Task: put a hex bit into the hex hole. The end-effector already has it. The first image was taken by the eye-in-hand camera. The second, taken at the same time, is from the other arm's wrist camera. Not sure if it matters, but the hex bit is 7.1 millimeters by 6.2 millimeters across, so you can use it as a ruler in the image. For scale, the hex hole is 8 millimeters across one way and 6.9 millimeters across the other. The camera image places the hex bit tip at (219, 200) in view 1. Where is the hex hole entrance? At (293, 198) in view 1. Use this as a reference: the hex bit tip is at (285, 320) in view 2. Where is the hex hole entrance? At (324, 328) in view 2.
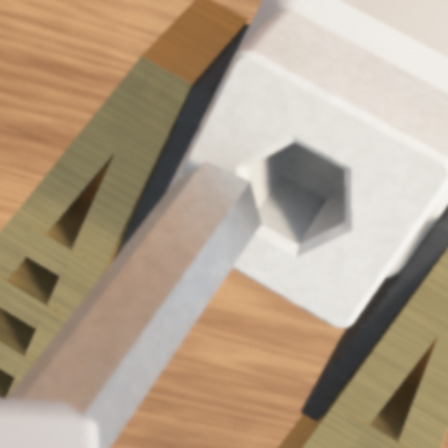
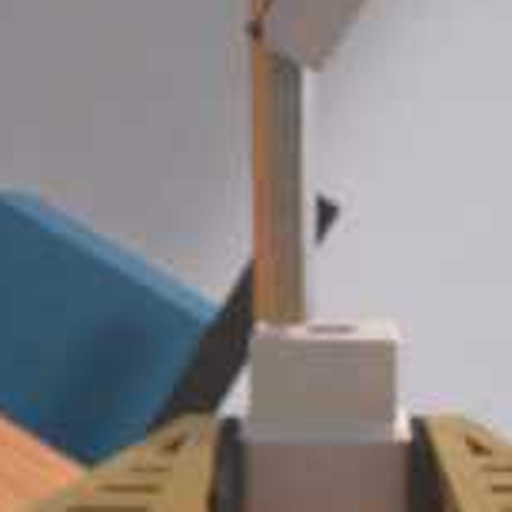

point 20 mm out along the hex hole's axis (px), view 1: (199, 336)
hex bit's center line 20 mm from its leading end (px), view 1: (94, 372)
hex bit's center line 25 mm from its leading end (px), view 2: (283, 105)
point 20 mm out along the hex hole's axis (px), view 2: (324, 159)
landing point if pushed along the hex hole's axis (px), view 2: (285, 331)
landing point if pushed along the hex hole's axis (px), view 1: (225, 192)
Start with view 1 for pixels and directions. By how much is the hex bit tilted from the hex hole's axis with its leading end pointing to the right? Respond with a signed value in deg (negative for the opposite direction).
3
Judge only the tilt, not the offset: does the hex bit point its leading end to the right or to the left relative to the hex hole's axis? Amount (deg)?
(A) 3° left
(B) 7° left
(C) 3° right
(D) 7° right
C
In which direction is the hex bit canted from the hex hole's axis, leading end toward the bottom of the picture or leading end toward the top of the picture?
up
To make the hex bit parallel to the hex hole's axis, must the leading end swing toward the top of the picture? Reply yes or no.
no
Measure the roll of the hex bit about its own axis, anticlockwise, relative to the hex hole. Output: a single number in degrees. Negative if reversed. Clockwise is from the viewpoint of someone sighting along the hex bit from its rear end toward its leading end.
7
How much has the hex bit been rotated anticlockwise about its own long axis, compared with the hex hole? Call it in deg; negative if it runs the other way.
7
